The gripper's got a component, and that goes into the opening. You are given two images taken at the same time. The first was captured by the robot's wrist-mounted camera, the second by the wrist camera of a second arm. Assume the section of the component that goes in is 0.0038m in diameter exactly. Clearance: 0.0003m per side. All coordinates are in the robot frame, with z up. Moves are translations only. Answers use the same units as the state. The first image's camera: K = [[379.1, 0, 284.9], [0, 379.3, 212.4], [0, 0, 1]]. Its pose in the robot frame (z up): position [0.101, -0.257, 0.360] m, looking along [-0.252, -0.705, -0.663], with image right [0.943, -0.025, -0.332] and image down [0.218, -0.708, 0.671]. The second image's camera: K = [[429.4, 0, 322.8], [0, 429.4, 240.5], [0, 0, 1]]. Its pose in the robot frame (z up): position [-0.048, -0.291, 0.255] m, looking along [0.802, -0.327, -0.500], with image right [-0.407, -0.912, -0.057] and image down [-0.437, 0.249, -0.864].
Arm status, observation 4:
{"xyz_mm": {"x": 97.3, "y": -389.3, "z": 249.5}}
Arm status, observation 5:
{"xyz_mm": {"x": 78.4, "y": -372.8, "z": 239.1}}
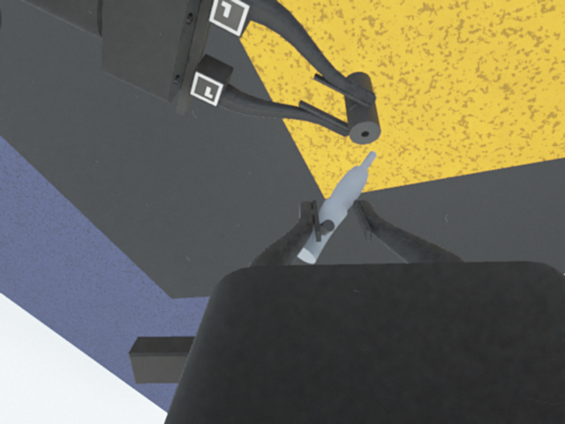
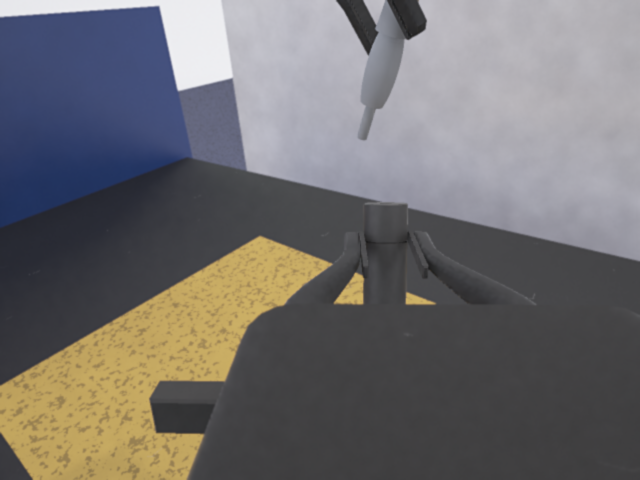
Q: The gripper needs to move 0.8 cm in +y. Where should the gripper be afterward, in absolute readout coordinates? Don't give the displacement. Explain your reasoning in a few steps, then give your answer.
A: Now at {"x": 78.4, "y": -372.8, "z": 239.1}
Move by {"x": 0.0, "y": 8.0, "z": 0.0}
x: 78.4 + 0.0 = 78.4
y: -372.8 + 8.0 = -364.8
z: 239.1 + 0.0 = 239.1
Final answer: {"x": 78.4, "y": -364.8, "z": 239.1}
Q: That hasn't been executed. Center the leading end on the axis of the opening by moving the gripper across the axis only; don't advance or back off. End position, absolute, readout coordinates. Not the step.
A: {"x": 78.4, "y": -383.4, "z": 236.9}
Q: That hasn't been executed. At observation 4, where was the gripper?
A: {"x": 97.3, "y": -389.3, "z": 249.5}
